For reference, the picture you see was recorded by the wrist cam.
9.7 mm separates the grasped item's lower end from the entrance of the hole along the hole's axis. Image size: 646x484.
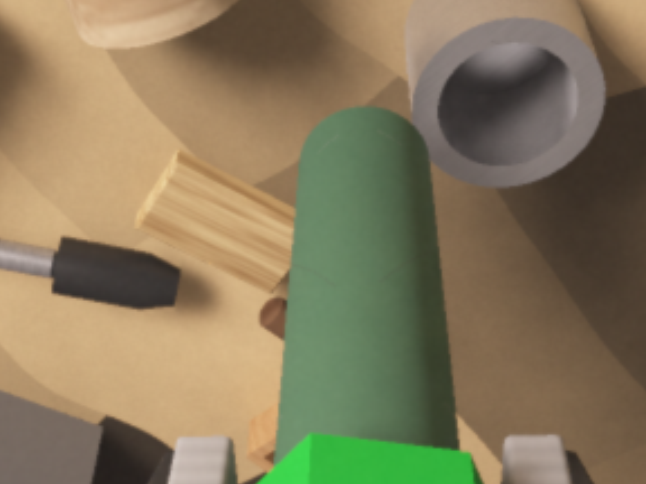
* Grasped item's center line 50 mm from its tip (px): (366, 348)
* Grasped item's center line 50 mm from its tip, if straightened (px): (370, 374)
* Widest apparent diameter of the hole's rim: 143 px
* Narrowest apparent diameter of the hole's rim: 120 px
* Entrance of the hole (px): (507, 107)
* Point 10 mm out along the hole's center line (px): (514, 139)
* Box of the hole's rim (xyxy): [437, 43, 577, 166]
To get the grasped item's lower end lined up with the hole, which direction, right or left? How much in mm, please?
Right, 24 mm
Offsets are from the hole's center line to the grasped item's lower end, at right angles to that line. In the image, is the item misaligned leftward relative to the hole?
Yes
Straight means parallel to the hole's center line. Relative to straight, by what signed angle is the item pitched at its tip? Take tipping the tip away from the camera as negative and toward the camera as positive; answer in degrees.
-5°
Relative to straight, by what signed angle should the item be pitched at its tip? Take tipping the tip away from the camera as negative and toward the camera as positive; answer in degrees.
+5°
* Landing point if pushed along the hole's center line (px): (363, 130)
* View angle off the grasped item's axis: 28°
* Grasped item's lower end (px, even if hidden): (364, 162)
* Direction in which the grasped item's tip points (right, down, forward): [0.05, -0.62, 0.78]
